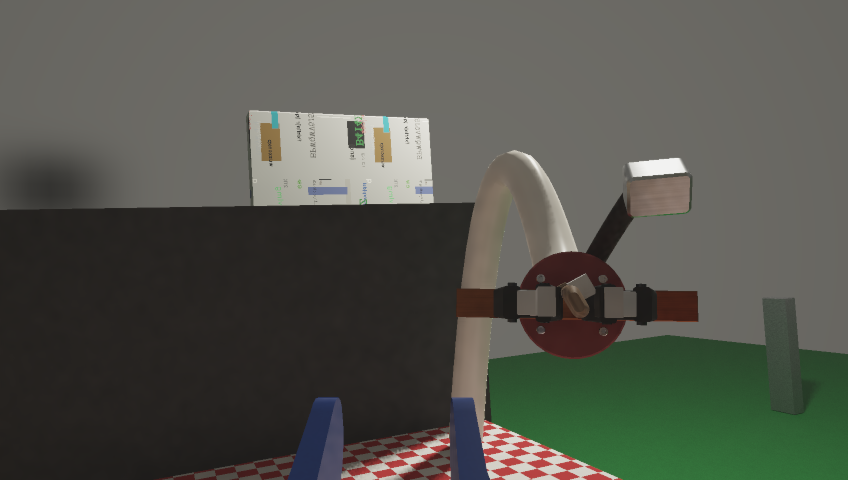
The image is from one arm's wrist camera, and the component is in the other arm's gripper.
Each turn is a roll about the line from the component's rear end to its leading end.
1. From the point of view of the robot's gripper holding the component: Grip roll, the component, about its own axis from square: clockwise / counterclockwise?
Clockwise
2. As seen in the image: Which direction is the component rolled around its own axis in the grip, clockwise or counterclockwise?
Counterclockwise
